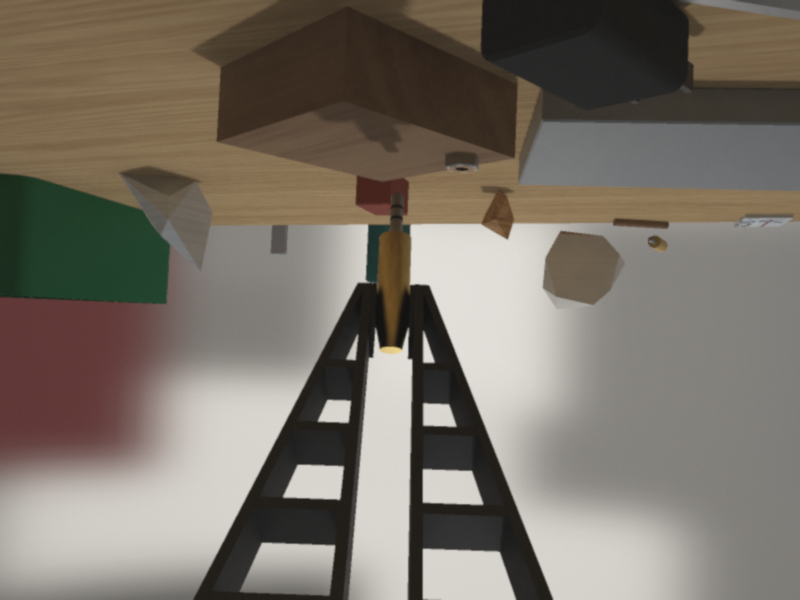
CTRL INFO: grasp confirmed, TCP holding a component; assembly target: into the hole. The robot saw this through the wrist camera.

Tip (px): [397, 194]
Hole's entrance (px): [461, 169]
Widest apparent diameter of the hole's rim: 14 px
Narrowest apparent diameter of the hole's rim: 3 px
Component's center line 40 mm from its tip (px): [391, 327]
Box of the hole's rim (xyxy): [454, 167, 468, 170]
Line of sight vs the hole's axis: 77°
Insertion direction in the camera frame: [0.04, -1.00, 0.04]
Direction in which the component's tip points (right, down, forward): [0.03, -0.92, 0.39]
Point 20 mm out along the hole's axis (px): [458, 240]
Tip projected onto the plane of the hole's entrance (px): [398, 169]
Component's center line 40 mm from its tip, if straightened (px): [391, 336]
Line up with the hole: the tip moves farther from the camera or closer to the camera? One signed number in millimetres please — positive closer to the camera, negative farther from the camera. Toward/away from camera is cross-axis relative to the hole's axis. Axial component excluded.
2.9
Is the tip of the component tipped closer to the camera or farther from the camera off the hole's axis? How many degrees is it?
Farther, 21°
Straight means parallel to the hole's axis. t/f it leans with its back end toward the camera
true
